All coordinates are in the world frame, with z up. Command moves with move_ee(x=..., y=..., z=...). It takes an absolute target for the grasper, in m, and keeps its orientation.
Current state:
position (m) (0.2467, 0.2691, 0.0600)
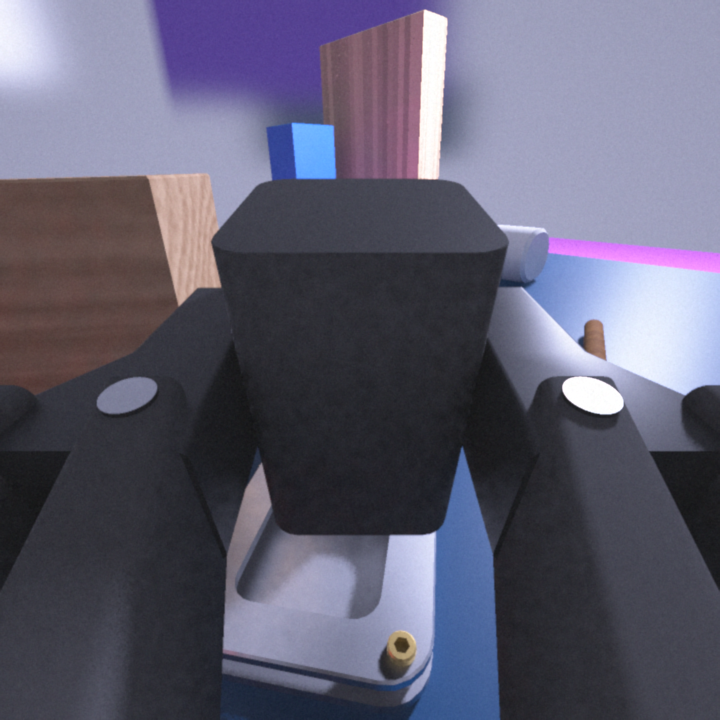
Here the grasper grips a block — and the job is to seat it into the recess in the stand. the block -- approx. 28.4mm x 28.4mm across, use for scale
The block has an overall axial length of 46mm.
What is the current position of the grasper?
(0.2467, 0.2691, 0.0600)
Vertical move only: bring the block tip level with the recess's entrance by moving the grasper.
move_ee(x=0.2467, y=0.2691, z=0.0348)
